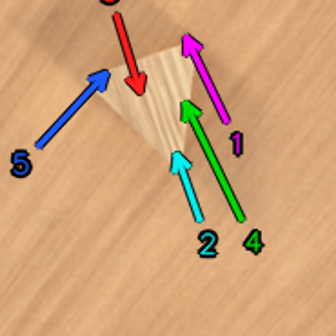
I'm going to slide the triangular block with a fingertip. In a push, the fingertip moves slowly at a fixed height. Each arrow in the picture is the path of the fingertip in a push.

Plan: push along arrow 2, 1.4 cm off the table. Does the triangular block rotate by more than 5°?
No.
